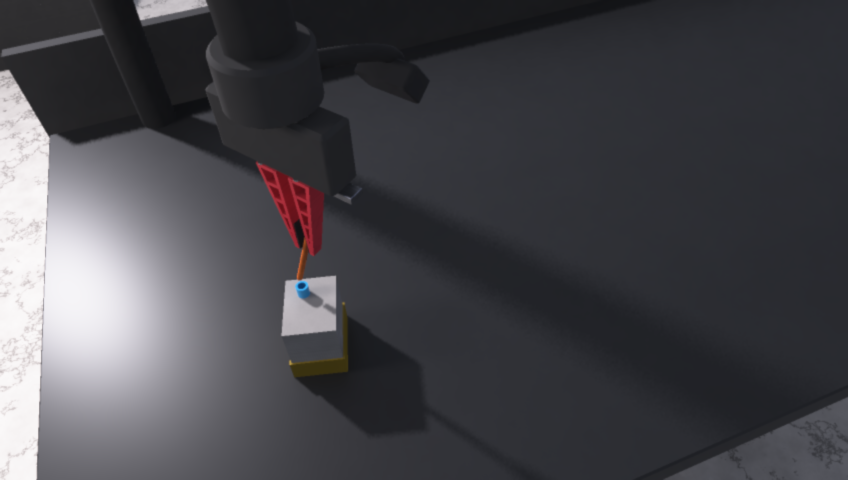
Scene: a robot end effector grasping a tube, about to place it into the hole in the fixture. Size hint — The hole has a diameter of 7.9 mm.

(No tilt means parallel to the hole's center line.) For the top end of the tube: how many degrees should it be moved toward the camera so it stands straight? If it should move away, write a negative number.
-17.0°
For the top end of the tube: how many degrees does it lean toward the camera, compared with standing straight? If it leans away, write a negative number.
+17.0°
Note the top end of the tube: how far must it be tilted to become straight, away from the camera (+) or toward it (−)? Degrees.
17.0°
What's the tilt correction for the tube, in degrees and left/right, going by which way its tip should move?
12.5° right
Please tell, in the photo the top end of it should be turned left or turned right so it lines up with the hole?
left
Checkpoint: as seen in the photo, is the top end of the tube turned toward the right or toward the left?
right
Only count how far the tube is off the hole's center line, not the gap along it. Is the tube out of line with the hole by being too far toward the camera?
No
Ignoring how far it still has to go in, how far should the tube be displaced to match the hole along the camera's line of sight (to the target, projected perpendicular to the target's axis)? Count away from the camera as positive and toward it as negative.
-3.2 mm
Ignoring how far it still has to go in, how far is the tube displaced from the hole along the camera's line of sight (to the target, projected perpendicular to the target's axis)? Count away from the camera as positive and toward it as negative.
+3.2 mm
